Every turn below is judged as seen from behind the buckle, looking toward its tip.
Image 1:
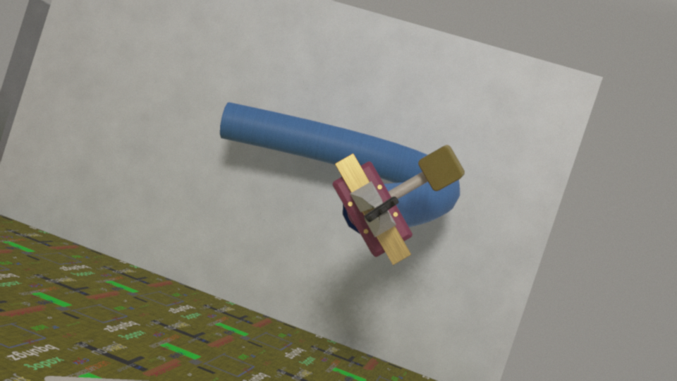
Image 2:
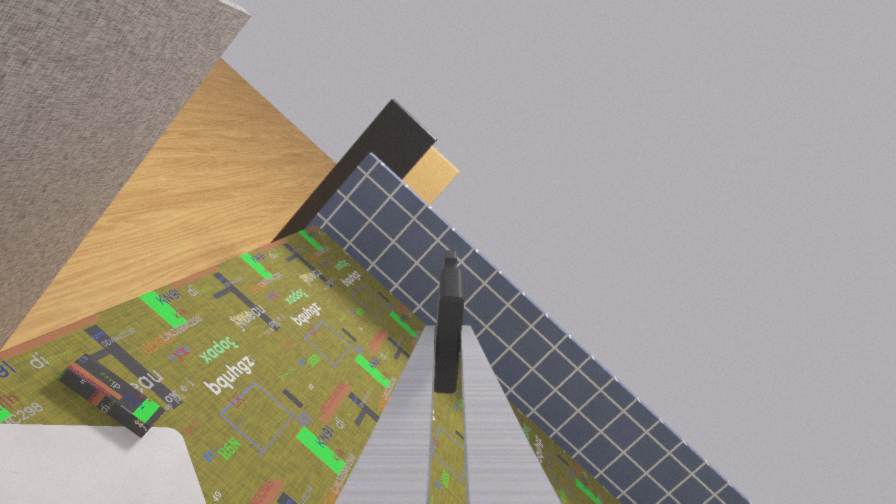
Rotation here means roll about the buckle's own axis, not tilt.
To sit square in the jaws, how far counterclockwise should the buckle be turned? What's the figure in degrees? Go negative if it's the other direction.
4
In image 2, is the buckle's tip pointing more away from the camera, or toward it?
Away
